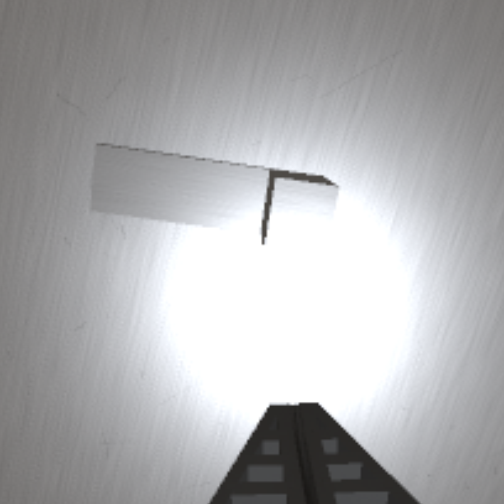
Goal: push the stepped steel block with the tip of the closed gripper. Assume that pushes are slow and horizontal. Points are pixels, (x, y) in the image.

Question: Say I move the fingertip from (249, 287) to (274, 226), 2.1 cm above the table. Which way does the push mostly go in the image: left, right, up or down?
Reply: up

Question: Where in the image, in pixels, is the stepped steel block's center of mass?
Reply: (250, 202)

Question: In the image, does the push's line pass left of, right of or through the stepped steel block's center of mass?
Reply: Right of it

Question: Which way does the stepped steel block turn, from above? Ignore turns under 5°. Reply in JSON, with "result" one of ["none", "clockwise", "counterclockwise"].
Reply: {"result": "counterclockwise"}
